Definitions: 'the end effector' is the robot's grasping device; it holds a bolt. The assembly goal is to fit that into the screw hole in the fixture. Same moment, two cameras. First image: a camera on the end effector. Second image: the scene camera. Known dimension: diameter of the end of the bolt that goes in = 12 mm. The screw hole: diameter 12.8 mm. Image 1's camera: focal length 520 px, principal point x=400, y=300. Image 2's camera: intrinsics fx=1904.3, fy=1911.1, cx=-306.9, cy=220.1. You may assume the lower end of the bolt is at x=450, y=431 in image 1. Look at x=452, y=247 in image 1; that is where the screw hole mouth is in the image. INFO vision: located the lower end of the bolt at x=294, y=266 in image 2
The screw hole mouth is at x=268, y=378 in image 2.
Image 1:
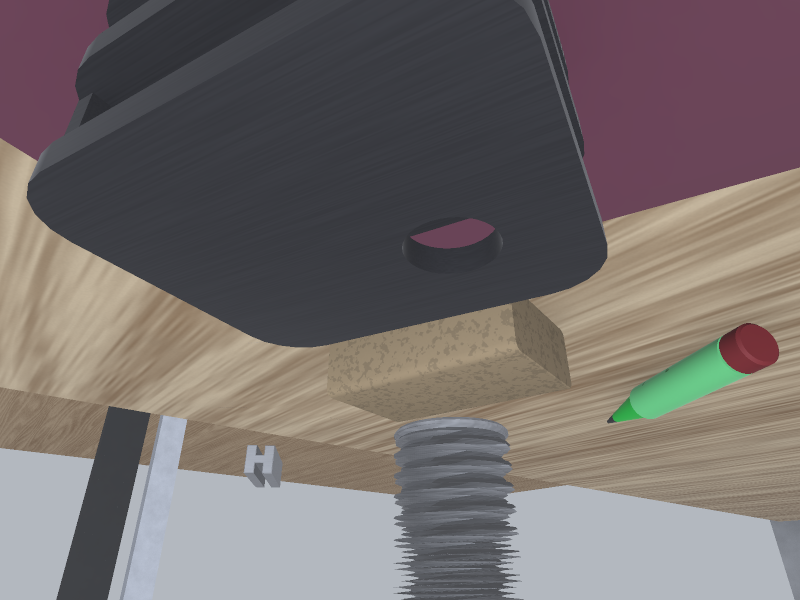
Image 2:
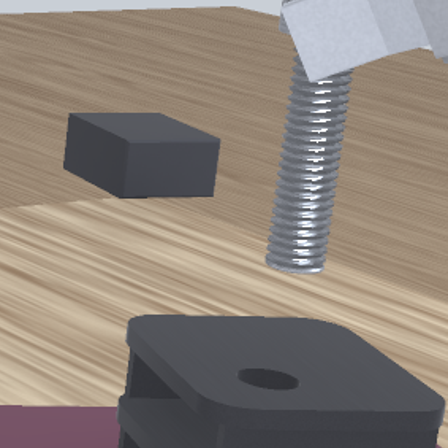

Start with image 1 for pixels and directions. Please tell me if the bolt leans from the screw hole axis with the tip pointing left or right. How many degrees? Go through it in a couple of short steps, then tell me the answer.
Tip at x=450, y=431
10 mm back along its center line: x=455, y=538
If it were straight, that would be at x=455, y=538
The difference has a component of 0.1 px right
At about 10.73 px/mm, that's 0.1 / 10.73 = 0.0 mm
Its rear end leans asin(0.0 / 10) = 0° that way
Answer: 0°
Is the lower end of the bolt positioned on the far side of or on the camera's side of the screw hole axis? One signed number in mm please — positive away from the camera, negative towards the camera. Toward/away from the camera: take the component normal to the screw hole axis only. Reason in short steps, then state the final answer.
Image 1: tip at x=450, y=431, screw hole at x=452, y=247
Image 2: tip at x=294, y=266, screw hole at x=268, y=378
Let g be the gap along the axis, d the offset away from image 1's camera, and s the offset to the right in image 1
s ≈ -1.2 mm
In image 1 it looks 18.7 mm out along the axis: 0.83 g + 0.56 d + 0.01 s = 18.7
In image 2 it looks 1.9 mm across the axis (right is positive): -1.0 d + 0.06 s = 1.9
Solving: g = 23.9 mm, d = -2.0 mm
Answer: -2.0
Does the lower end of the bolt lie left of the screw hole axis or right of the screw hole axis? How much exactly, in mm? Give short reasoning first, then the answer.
Tip at x=450, y=431, screw hole at x=452, y=247
Gap along the axis ≈ 23.9 mm
Pushed straight in, it lands at x=441, y=239
Its miss has a component of 9.7 px left
Scale that way ≈ 7.96 px/mm
Offset = 9.7 / 7.96 = 1.2 mm
Answer: 1.2 mm left
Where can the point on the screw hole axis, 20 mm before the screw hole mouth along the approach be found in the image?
x=460, y=400
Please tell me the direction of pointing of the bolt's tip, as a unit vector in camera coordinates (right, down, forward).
[0.00, -0.88, 0.47]
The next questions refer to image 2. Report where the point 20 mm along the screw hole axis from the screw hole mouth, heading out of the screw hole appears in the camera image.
x=281, y=285
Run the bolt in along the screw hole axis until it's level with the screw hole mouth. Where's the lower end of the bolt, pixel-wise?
x=278, y=378
